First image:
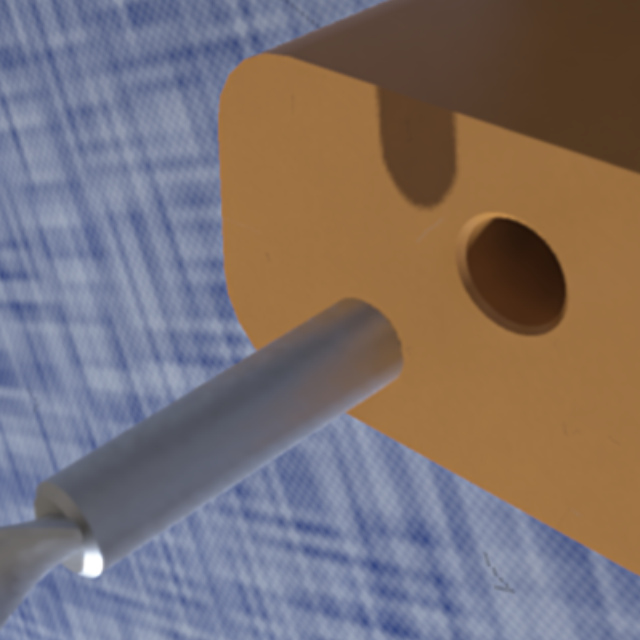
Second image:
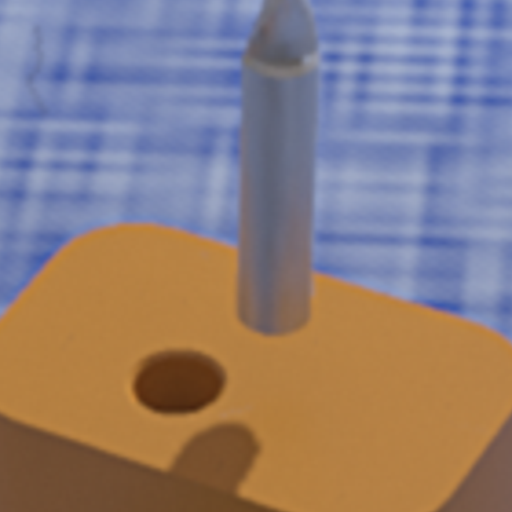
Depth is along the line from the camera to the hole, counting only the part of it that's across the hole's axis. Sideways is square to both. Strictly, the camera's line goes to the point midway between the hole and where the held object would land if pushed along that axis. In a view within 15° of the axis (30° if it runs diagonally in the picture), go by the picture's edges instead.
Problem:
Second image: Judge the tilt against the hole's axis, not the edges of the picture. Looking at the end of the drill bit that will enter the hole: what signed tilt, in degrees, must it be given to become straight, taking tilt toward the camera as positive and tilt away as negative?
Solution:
-3°

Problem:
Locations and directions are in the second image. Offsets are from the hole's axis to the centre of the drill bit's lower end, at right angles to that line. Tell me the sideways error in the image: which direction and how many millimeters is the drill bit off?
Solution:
Right, 10 mm

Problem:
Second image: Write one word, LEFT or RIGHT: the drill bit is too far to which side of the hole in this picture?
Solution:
RIGHT

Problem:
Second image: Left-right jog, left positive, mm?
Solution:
10 mm

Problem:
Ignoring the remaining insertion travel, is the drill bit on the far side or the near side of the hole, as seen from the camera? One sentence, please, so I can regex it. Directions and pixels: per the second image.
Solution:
It is on the far side.

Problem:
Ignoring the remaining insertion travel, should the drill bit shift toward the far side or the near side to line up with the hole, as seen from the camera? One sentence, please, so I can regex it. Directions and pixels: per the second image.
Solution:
It should shift toward the near side.

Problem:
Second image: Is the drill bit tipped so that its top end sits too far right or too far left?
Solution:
right

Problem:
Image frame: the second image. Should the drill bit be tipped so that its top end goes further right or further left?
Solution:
left
